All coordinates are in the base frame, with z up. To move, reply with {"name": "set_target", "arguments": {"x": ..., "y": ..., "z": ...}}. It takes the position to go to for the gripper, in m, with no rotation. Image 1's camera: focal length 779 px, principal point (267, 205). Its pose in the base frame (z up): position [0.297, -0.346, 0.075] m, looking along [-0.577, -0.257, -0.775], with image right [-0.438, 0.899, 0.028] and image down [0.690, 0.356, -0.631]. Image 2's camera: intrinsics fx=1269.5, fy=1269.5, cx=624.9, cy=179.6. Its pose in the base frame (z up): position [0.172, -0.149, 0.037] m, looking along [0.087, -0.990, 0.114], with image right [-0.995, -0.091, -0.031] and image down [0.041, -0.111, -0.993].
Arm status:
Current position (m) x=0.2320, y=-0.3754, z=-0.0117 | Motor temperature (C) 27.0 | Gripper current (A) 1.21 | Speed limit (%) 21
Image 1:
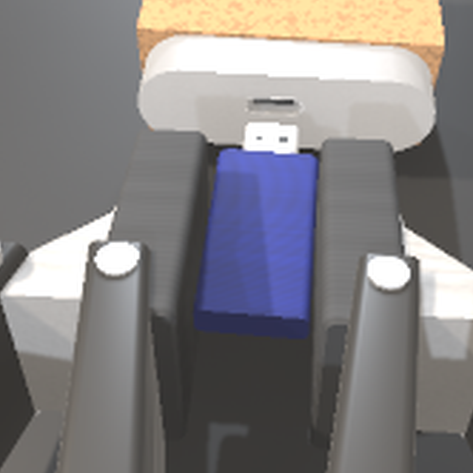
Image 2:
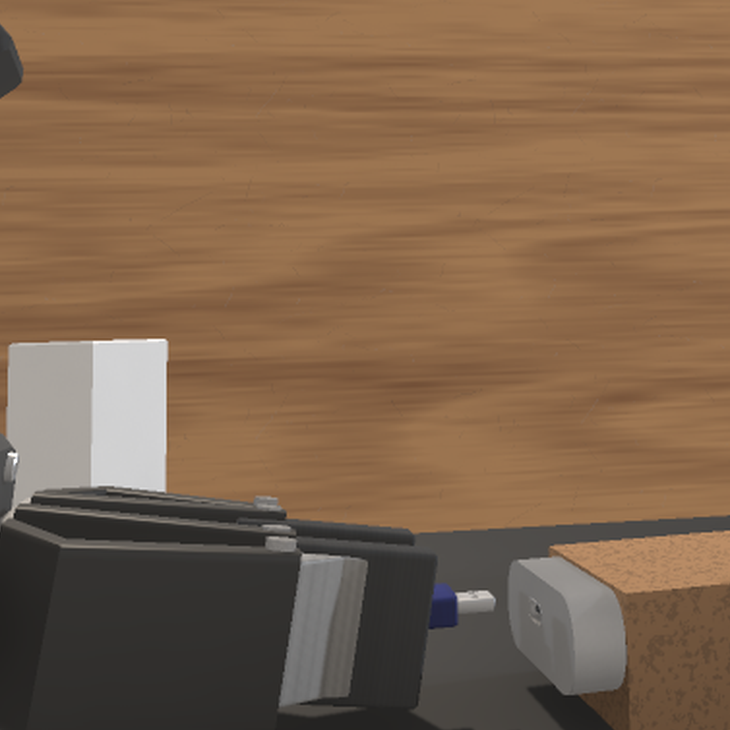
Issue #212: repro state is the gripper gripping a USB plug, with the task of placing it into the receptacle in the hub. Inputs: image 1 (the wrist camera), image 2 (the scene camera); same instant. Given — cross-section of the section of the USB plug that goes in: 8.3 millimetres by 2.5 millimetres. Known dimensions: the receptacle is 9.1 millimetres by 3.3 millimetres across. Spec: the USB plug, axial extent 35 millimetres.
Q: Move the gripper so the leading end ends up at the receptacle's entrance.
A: {"name": "set_target", "arguments": {"x": 0.2247, "y": -0.3787, "z": -0.0145}}

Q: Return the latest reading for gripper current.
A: 1.21 A

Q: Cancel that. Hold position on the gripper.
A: {"name": "set_target", "arguments": {"x": 0.2320, "y": -0.3754, "z": -0.0117}}
